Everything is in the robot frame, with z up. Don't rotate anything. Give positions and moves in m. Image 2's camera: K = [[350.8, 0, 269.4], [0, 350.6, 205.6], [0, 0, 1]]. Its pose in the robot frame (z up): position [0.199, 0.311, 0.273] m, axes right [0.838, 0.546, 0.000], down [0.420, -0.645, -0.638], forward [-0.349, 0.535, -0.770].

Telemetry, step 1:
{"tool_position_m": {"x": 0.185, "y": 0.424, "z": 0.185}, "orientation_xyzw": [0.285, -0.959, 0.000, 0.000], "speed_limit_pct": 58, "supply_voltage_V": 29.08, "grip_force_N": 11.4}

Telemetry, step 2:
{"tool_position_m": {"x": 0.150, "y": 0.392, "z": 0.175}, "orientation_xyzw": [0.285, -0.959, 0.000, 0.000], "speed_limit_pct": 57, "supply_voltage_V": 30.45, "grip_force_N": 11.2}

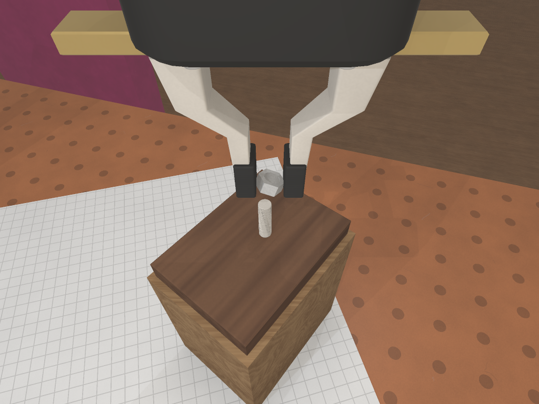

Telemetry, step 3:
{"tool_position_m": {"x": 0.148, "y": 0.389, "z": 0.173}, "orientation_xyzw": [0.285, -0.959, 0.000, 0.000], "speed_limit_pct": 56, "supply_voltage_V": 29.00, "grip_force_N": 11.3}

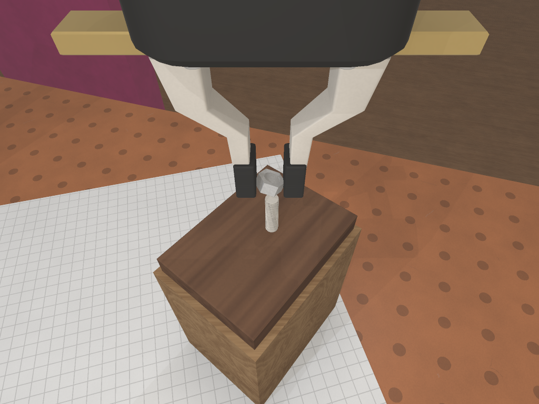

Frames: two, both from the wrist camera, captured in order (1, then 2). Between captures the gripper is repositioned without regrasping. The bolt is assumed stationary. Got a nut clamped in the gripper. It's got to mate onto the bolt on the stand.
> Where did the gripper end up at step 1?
{"x": 0.185, "y": 0.424, "z": 0.185}

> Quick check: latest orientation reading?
[0.285, -0.959, 0.000, 0.000]
